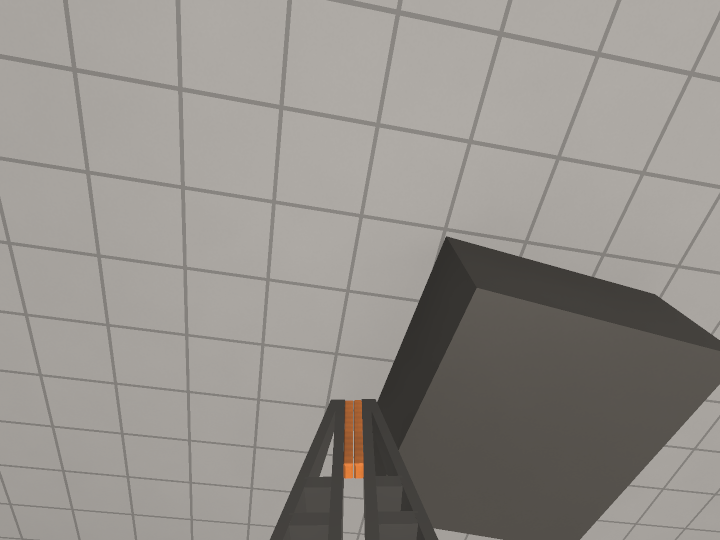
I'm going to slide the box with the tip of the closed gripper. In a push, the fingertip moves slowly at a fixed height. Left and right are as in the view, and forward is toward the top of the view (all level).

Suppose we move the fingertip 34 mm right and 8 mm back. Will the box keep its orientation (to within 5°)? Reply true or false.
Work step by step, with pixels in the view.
The push goes from [353, 406] to [461, 423].
In the view, it goes mostly right.
The center of mass is at [512, 404]. Projected to the push's height, it's at [527, 435].
The push's line passes through the center of mass.
Pushing right, through the center of mass, slides it with almost no turn.
Answer: true

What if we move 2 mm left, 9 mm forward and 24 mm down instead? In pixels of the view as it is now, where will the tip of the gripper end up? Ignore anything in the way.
[346, 336]

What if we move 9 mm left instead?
[324, 406]
